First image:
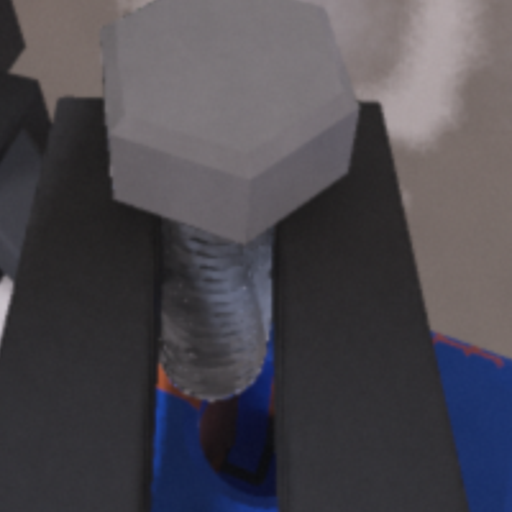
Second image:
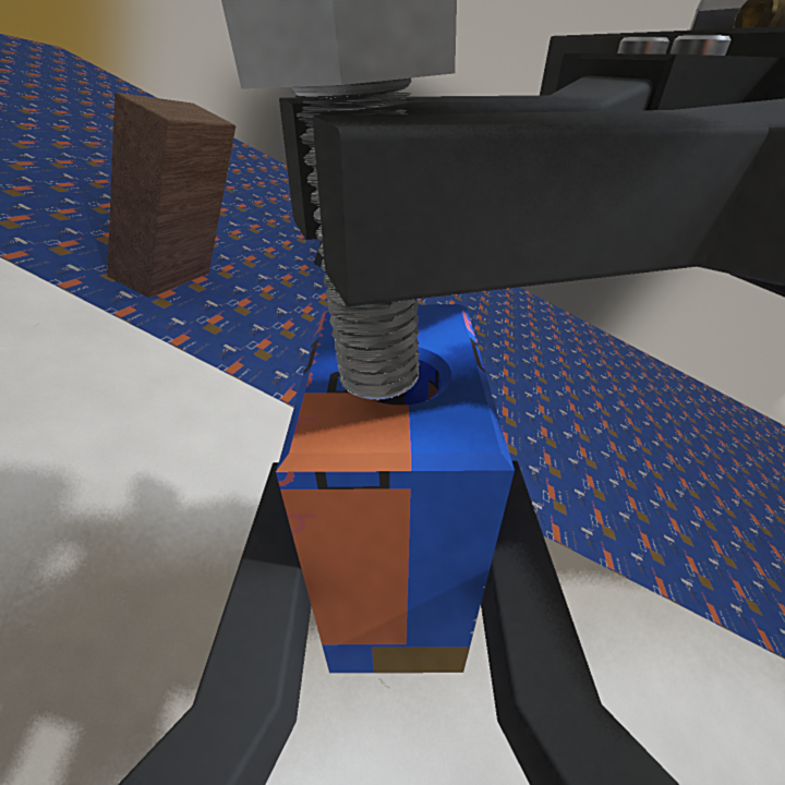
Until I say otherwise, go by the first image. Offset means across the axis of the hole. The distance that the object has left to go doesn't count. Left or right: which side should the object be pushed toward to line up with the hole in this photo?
right

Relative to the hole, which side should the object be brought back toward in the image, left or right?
Right

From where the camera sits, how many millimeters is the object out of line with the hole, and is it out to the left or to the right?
4 mm, to the left

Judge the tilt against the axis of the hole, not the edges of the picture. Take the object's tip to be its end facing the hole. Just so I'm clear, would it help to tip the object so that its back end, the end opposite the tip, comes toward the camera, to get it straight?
Yes

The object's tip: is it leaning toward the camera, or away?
toward

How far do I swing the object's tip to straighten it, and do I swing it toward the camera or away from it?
3°, away from the camera

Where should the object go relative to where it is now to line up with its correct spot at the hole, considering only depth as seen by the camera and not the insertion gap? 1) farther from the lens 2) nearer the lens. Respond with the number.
2

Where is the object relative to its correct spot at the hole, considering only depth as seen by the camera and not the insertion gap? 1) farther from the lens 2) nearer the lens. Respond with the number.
1
